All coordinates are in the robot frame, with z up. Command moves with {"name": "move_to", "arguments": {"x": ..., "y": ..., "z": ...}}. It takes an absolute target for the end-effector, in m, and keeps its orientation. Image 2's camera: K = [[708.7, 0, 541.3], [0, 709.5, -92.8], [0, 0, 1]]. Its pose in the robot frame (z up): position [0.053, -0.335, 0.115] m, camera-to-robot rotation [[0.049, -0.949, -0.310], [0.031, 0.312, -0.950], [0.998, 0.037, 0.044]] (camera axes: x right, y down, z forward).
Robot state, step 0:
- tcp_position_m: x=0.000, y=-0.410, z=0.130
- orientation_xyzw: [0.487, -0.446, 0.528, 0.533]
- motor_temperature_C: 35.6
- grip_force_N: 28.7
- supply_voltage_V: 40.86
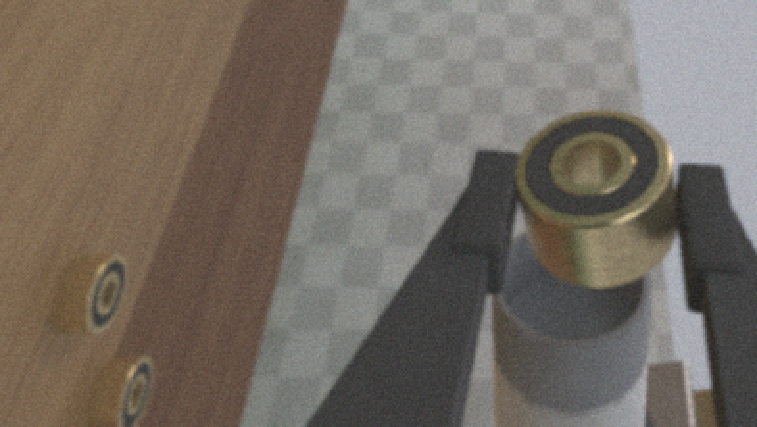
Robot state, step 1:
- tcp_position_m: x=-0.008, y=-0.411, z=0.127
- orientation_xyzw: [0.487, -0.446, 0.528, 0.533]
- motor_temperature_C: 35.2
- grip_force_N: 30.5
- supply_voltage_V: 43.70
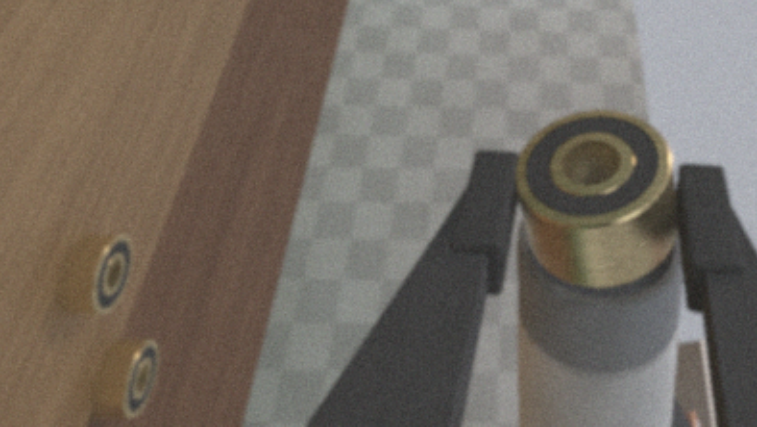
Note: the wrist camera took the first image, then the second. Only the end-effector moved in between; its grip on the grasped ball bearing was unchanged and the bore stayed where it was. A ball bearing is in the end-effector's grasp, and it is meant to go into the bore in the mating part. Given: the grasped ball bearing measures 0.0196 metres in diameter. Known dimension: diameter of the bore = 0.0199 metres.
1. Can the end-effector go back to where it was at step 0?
{"name": "move_to", "arguments": {"x": 0.000, "y": -0.410, "z": 0.130}}
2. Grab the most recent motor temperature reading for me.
35.2 C
